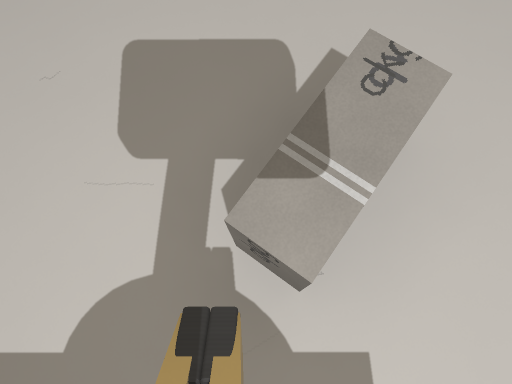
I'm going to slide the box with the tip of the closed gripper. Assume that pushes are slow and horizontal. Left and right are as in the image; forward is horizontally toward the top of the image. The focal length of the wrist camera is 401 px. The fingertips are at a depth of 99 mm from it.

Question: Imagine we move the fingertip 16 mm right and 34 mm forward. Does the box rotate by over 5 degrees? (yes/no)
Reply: yes
